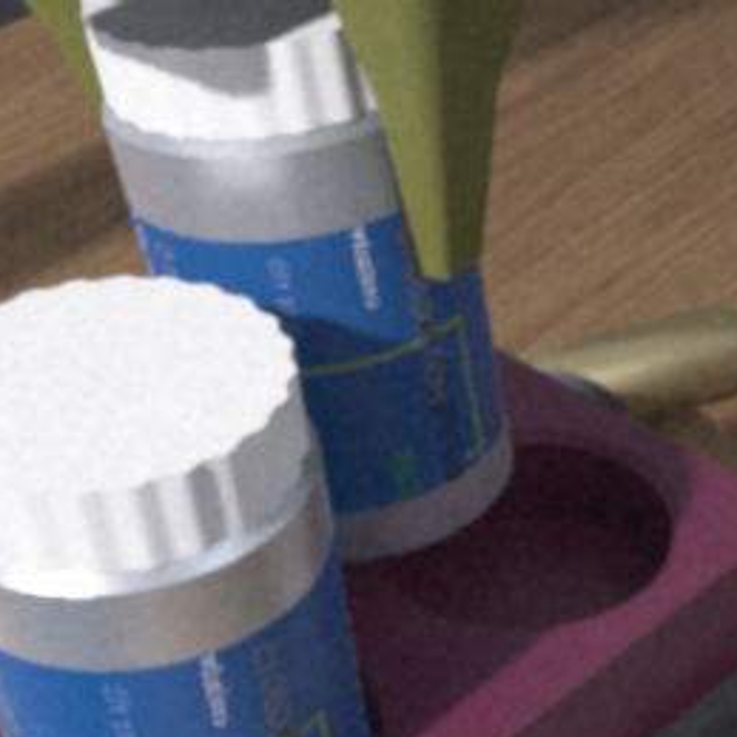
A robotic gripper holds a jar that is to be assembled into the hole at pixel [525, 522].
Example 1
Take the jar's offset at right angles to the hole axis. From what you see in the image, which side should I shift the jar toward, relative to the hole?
The right

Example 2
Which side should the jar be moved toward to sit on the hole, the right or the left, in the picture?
right

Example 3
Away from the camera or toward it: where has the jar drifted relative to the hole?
Away from it

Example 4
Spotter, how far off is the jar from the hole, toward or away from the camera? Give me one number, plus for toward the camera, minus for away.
-9.4 mm

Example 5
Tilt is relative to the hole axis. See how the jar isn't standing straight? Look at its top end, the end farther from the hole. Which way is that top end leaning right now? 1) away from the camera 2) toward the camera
1

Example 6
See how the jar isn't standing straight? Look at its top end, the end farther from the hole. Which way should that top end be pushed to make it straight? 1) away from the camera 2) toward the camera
2

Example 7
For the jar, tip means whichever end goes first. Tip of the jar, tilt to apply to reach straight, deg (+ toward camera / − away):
-4°

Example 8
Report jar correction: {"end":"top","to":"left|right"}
{"end":"top","to":"right"}
